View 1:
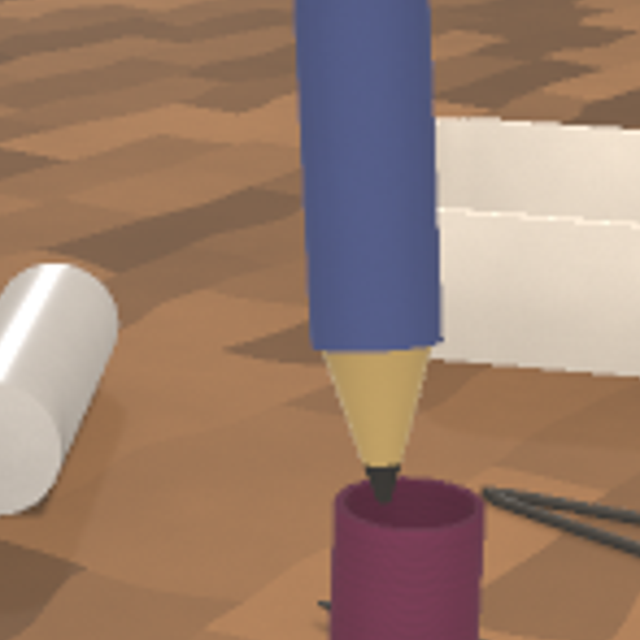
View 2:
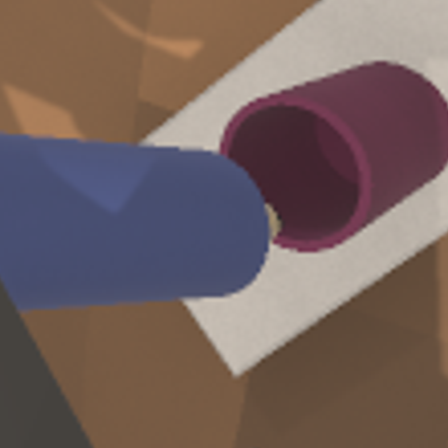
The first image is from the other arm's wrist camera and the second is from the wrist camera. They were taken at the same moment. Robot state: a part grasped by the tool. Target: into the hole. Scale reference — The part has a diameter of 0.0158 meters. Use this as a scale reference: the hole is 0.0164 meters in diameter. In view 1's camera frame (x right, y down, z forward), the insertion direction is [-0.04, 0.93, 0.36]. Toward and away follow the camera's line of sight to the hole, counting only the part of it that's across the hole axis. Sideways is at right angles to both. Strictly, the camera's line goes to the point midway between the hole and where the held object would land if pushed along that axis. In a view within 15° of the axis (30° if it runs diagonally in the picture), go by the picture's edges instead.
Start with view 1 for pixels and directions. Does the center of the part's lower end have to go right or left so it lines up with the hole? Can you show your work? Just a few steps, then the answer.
Leading end at (383, 502), hole at (410, 503)
Gap along the axis ≈ 2.1 mm
Pushed straight in, it lands at (383, 518)
Its miss has a component of 26.1 px left
Scale that way ≈ 8.17 px/mm
Offset = 26.1 / 8.17 = 3.2 mm
So: right
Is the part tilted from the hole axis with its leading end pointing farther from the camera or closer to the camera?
closer
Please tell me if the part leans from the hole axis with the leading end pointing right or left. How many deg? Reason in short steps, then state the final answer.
Leading end at (383, 502)
50 mm back along its center line: (365, 85)
If it were straight, that would be at (401, 93)
The difference has a component of 37.3 px left
At about 8.69 px/mm, that's 37.3 / 8.69 = 4.3 mm
Its back end leans asin(4.3 / 50) = 5° that way, so its leading end points right
So: 5° right
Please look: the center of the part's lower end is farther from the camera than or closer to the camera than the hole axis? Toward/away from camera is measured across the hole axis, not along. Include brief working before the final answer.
View 1: leading end at (383, 502), hole at (410, 503)
View 2: leading end at (277, 222), hole at (292, 172)
Let g be the gap along the axis, d the offset away from view 1's camera, and s the offset to the right in view 1
s ≈ -3.2 mm
In view 1 it looks 0.0 mm out along the axis: 0.93 g + 0.36 d = 0.0
In view 2 it looks 4.3 mm across the axis (down is positive): -0.97 d + 0.25 s = 4.3
Solving: g = 2.0 mm, d = -5.3 mm
So: closer
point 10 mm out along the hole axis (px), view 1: (413, 427)
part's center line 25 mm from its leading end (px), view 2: (181, 221)
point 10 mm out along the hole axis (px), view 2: (268, 184)
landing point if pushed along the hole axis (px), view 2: (282, 219)
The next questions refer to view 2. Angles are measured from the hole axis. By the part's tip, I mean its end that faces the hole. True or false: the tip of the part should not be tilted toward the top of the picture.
False
